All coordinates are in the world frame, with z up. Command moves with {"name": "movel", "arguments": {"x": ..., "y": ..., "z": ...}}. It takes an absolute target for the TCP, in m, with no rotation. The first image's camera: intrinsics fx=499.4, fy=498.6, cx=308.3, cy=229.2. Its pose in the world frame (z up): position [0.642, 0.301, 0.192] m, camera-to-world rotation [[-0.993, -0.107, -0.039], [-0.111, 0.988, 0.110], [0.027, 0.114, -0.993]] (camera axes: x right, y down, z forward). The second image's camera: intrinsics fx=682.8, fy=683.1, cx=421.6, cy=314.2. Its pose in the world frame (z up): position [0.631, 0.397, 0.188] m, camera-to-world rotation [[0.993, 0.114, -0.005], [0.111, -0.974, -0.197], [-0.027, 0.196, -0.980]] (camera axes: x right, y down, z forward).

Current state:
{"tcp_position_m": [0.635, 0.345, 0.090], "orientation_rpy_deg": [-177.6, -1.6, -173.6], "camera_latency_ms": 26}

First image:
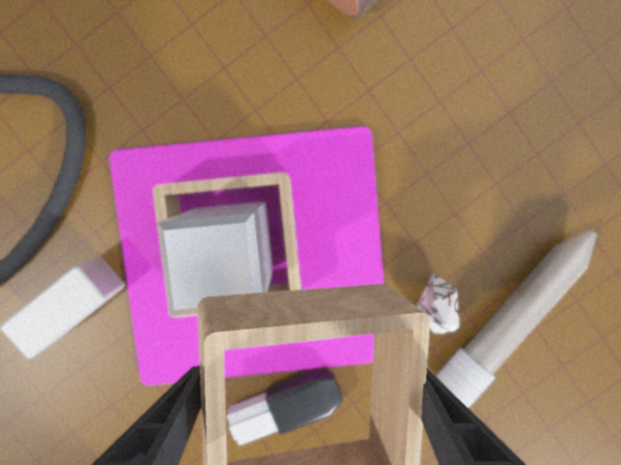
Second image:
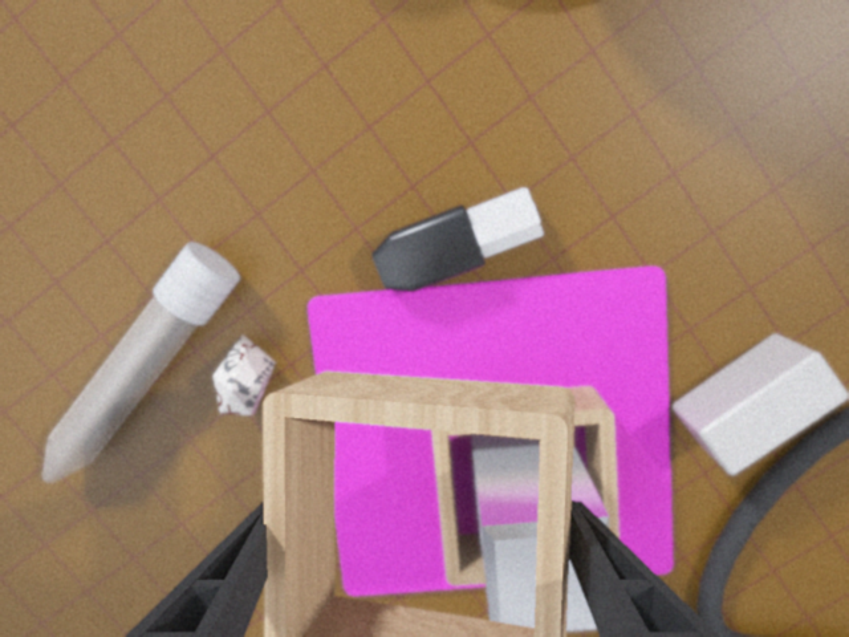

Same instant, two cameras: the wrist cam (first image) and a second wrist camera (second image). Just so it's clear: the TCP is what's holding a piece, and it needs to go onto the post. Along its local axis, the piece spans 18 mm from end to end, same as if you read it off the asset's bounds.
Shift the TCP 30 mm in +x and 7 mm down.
{"name": "movel", "arguments": {"x": 0.665, "y": 0.345, "z": 0.083}}
